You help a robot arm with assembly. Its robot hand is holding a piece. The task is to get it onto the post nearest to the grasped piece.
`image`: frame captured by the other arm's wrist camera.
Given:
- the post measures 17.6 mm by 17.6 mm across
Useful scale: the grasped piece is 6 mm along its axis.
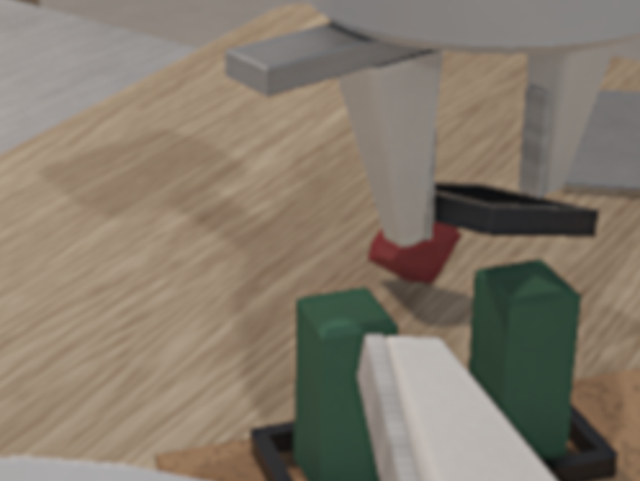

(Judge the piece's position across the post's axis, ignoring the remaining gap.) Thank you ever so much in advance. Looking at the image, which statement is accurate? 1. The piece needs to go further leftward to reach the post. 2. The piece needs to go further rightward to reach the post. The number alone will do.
2

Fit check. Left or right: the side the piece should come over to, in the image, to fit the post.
Right

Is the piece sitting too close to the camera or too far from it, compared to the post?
Too close

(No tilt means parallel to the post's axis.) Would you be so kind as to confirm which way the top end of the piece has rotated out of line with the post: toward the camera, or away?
Away

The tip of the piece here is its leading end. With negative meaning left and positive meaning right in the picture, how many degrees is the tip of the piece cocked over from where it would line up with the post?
-4°

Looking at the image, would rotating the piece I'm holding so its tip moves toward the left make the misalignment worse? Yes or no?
Yes
